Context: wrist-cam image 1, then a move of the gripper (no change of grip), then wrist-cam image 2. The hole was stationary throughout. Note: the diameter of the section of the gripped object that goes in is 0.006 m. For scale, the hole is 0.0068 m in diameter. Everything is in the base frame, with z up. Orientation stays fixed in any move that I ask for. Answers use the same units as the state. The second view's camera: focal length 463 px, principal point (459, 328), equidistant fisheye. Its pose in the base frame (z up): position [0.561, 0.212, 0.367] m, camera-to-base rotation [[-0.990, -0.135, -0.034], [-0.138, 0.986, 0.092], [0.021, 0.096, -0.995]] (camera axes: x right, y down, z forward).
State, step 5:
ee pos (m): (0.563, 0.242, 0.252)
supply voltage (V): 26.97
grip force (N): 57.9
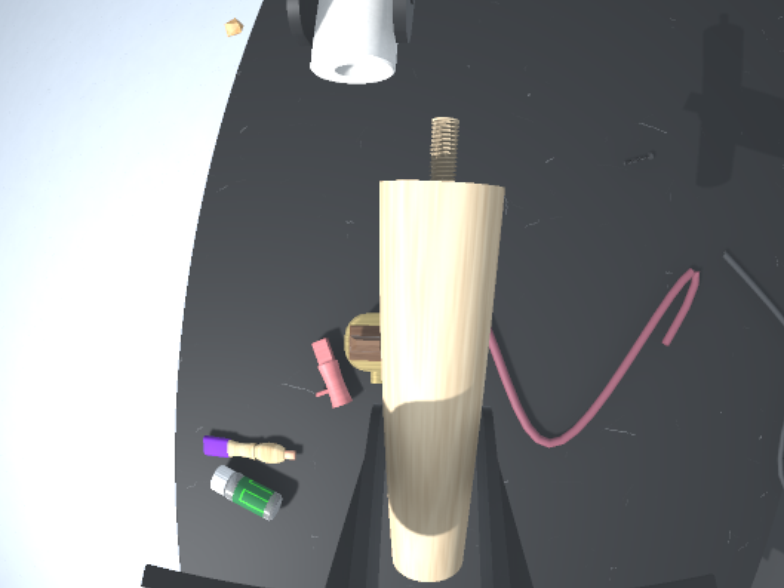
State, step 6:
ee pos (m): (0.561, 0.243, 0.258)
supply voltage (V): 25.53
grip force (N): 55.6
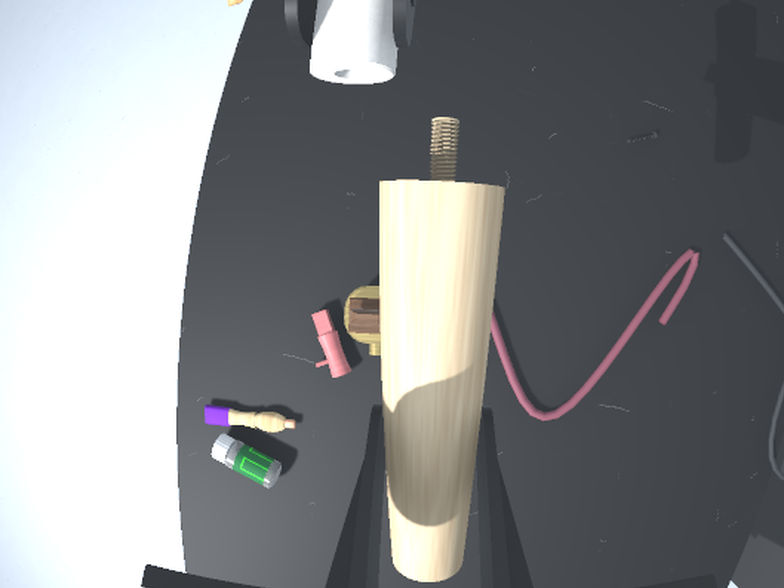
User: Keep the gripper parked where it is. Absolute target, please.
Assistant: (0.561, 0.243, 0.258)

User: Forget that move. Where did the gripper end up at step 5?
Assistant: (0.563, 0.242, 0.252)
